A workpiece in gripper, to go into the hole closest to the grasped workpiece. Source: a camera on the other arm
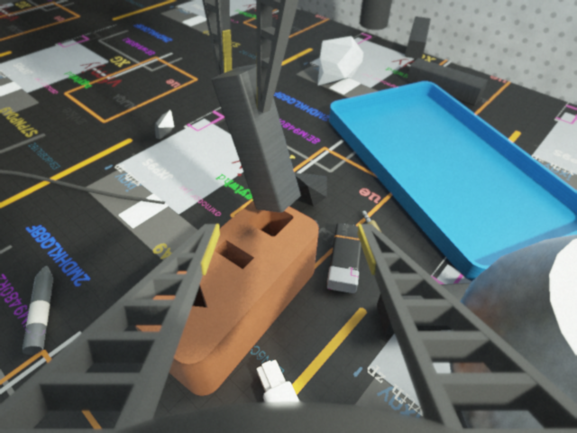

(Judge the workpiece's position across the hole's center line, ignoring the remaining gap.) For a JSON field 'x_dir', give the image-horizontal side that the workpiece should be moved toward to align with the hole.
left
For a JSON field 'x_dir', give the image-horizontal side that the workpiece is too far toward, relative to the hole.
right
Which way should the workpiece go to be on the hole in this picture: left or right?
left
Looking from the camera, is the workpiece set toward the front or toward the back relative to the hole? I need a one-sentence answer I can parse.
It is set toward the back.
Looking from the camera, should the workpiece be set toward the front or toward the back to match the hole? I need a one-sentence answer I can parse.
It should be set toward the front.
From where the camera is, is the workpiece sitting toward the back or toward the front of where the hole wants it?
back
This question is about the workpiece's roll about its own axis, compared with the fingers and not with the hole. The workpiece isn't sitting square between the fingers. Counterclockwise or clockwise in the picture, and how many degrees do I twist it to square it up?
Clockwise, 17°
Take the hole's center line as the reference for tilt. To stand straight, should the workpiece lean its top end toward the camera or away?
toward
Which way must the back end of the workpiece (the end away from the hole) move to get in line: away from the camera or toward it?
Toward it
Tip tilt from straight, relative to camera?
18° toward the camera.
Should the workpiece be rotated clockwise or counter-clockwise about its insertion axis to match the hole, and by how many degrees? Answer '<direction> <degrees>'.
clockwise 4
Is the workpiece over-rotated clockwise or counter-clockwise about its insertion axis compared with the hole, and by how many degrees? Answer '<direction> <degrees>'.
counter-clockwise 4
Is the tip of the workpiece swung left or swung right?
It's swung right.
